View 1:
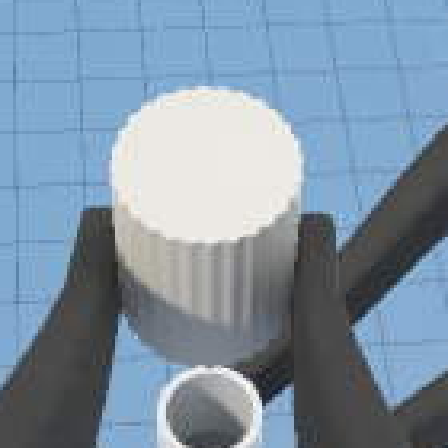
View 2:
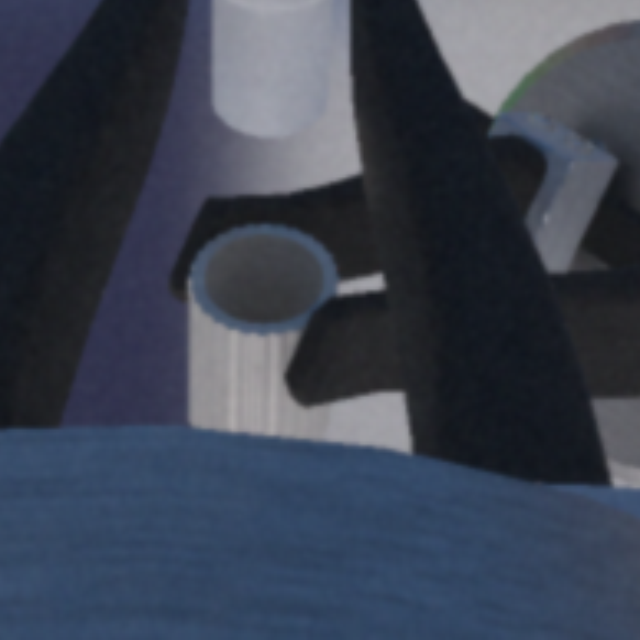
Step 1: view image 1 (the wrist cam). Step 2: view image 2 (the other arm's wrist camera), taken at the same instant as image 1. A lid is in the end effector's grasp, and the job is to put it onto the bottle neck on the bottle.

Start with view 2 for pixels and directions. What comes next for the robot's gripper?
It's lined up and straight, so slide it straight on.
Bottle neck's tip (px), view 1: [209, 412]
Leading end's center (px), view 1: [206, 292]
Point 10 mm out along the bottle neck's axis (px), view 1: [209, 374]
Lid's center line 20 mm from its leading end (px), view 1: [206, 189]
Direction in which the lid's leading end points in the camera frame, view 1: [-0.03, 0.58, 0.81]
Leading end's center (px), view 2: [264, 277]
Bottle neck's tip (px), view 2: [269, 99]
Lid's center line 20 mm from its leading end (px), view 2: [261, 386]
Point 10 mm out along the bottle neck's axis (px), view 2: [268, 164]
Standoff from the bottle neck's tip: 2.93 cm
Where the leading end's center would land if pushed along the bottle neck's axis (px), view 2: [269, 97]
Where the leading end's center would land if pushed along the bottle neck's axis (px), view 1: [206, 413]
